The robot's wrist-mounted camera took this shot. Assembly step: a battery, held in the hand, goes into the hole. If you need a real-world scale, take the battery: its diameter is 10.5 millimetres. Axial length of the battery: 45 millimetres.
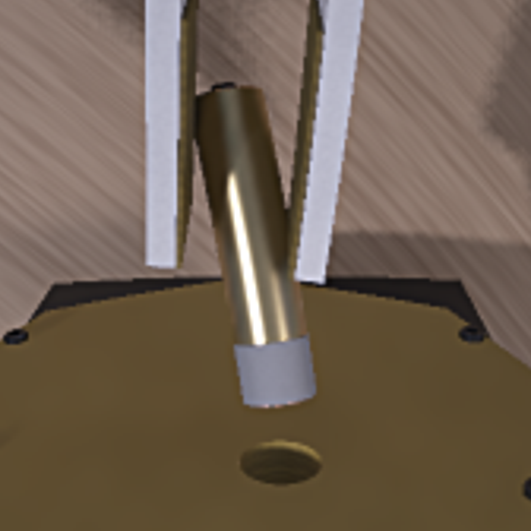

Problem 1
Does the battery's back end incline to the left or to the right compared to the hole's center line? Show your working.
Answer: Tip at (280,399)
30 mm back along its center line: (244,190)
If it were straight, that would be at (274,193)
The difference has a component of 31.1 px to the left
At about 7.61 px/mm, that's 31.1 / 7.61 = 4.1 mm
Its back end leans asin(4.1 / 30) = 8° that way, so its tip points to the right
So: Left

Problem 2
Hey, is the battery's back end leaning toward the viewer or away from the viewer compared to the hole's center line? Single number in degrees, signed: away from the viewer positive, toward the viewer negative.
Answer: 16
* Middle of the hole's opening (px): (280,462)
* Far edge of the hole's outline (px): (280,441)
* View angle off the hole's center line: 59 degrees
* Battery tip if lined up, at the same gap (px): (280,399)
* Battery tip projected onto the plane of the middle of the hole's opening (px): (280,461)
